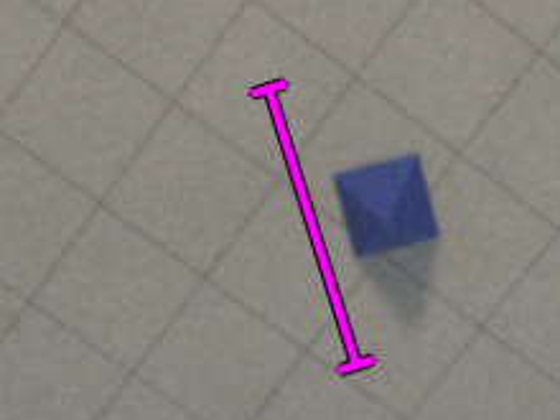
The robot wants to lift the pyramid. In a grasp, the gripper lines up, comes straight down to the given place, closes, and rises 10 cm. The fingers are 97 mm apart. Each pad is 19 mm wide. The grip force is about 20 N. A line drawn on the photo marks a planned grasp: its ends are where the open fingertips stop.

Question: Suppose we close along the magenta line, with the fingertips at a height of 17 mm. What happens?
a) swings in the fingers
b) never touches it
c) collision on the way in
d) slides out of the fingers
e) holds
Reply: b
